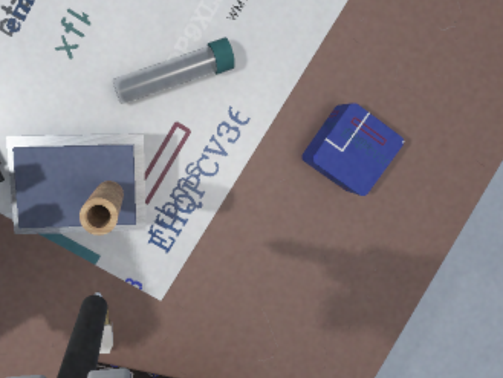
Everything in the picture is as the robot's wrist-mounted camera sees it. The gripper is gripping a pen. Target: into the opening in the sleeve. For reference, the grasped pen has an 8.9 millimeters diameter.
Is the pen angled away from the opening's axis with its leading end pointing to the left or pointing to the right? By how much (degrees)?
0°
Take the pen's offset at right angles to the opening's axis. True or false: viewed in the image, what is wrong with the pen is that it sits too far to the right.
True
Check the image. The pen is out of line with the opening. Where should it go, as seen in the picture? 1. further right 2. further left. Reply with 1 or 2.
2
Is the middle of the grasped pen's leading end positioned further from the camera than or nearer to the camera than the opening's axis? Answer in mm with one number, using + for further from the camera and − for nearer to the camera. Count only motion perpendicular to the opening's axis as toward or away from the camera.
20
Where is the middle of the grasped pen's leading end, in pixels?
(98, 292)
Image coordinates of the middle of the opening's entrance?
(98, 216)
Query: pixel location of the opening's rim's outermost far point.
(94, 227)
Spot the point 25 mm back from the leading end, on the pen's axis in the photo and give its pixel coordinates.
(90, 322)
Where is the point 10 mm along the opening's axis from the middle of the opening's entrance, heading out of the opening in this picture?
(96, 221)
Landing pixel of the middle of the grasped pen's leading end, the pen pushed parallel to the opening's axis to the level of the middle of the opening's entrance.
(105, 264)
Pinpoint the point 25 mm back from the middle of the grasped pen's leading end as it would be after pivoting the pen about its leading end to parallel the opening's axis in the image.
(90, 322)
